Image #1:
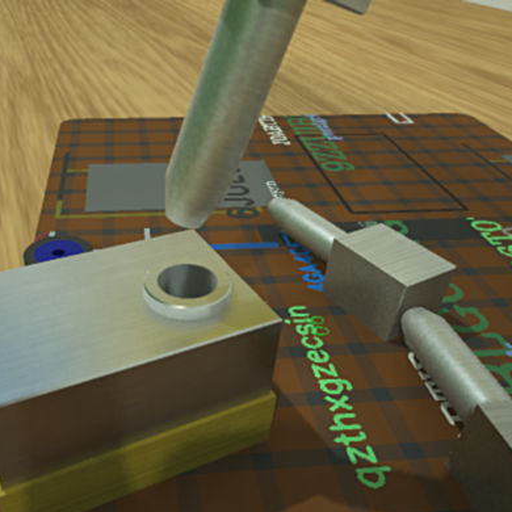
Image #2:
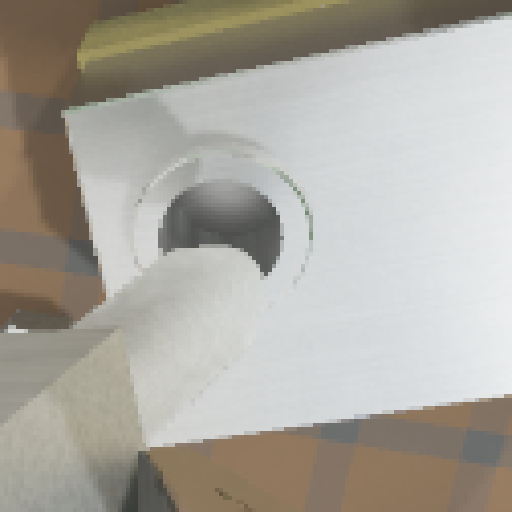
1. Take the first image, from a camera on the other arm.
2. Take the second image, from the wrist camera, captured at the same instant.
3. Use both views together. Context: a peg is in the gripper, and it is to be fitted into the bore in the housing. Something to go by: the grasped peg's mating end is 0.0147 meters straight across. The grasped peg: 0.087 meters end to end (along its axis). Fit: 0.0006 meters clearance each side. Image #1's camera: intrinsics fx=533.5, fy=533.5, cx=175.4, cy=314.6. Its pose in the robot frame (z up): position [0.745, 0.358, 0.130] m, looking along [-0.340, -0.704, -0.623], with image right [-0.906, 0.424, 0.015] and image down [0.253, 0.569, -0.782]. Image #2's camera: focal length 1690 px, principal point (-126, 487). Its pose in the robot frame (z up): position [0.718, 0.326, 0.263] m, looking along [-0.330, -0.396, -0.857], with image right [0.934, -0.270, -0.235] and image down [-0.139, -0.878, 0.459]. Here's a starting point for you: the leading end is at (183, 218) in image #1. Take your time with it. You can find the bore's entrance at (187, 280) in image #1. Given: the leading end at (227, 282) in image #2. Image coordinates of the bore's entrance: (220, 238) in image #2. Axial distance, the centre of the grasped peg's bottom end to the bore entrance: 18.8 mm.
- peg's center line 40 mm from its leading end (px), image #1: (250, 40)
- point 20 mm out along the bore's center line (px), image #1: (189, 211)
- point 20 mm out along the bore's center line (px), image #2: (210, 294)
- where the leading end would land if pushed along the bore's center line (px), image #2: (235, 230)
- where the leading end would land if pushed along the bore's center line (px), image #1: (181, 283)
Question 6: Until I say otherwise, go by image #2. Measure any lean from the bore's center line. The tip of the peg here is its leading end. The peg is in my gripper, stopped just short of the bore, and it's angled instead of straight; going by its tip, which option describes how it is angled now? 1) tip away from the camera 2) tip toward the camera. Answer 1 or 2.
2
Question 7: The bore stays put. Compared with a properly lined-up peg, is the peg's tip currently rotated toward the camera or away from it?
The tip is rotated 3° toward the camera.
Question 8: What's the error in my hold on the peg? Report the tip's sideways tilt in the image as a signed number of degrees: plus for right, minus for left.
18°
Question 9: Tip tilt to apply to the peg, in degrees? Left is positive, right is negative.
+18°
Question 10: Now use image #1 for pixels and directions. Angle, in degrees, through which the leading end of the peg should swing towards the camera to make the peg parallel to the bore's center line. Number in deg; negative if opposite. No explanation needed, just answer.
-5
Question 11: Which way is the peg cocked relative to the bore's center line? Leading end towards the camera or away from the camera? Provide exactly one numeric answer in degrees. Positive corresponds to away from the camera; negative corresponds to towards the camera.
-5
